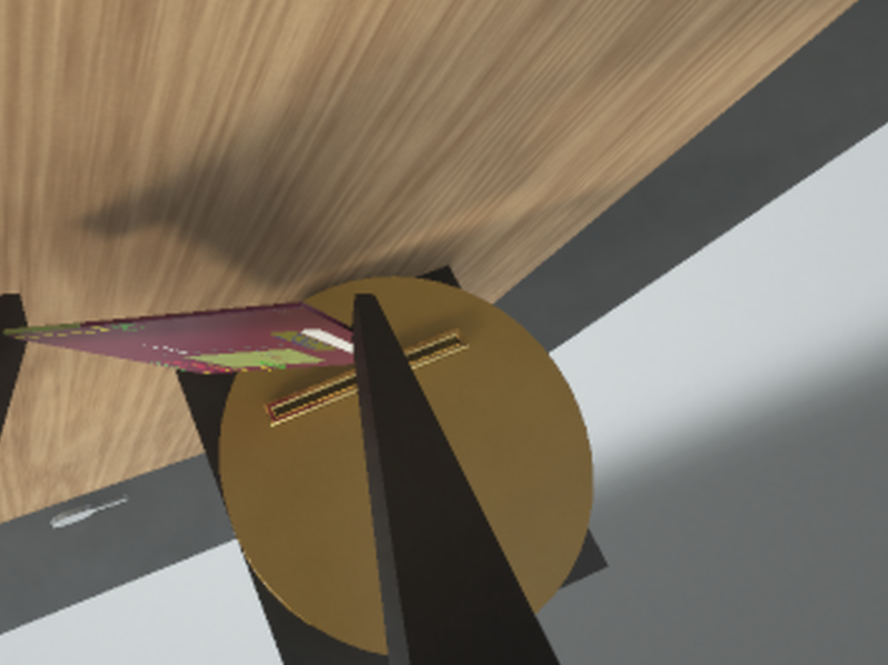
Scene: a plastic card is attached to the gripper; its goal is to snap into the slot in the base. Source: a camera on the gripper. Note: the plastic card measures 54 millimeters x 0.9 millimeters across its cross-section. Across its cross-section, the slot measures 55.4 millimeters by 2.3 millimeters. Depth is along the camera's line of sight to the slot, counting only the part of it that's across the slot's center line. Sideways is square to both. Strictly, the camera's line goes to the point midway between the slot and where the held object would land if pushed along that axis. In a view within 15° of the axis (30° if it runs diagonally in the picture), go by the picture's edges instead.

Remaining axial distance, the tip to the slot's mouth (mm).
16 mm

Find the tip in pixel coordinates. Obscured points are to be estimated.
(301, 365)

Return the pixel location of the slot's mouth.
(368, 374)

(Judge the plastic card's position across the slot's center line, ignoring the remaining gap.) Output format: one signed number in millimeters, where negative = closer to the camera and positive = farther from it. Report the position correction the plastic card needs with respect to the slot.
8

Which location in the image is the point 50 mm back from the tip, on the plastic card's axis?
(226, 344)

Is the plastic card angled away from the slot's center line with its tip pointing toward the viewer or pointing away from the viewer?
away

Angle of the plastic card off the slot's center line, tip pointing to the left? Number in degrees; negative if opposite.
-16

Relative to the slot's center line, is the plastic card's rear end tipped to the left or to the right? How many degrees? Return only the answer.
left, 16 degrees

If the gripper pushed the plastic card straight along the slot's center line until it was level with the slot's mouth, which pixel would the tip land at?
(298, 381)

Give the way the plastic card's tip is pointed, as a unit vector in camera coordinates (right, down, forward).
[0.35, 0.21, 0.91]

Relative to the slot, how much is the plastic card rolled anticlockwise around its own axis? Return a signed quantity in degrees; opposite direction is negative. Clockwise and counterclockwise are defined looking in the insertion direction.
-22

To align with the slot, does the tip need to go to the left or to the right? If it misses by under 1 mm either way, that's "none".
right

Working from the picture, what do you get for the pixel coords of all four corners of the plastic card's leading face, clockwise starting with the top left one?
(209, 370), (401, 357), (402, 361), (209, 373)

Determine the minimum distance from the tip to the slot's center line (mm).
19 mm
